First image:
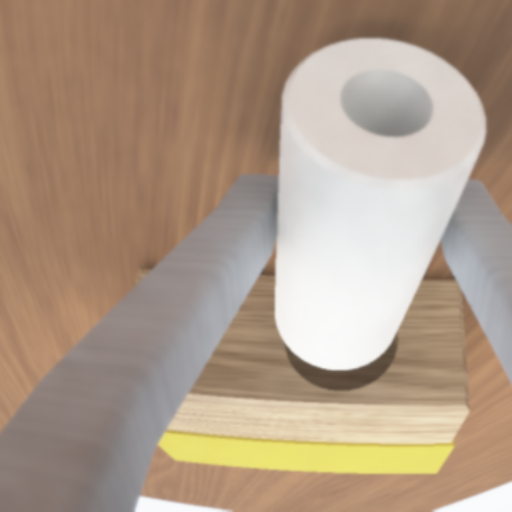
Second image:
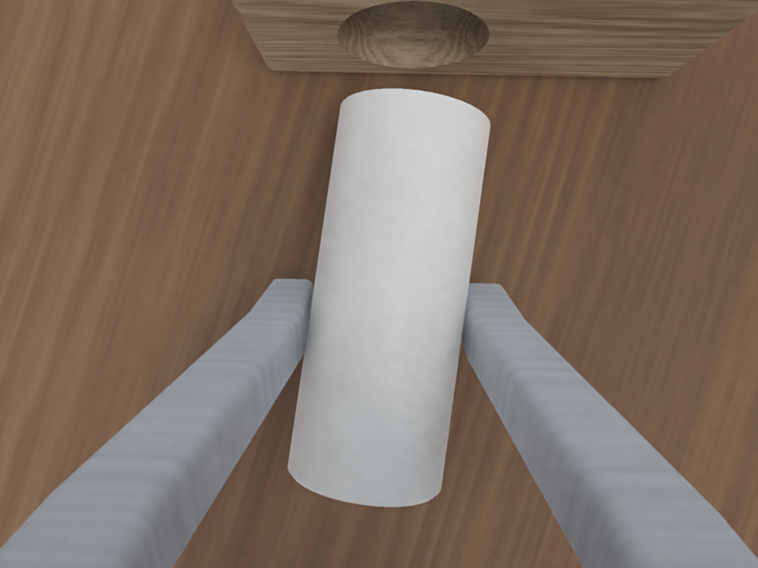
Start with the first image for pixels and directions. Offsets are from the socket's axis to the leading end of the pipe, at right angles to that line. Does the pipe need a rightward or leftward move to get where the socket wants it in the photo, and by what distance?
Rightward, 0.9 mm
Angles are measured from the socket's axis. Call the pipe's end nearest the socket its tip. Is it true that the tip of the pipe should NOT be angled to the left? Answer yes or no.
yes
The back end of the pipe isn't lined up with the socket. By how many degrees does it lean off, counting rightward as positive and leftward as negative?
+7°
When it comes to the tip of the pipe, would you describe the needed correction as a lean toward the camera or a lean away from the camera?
Toward
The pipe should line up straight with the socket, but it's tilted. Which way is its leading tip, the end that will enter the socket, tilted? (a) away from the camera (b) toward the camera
a
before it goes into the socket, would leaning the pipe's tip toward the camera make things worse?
no
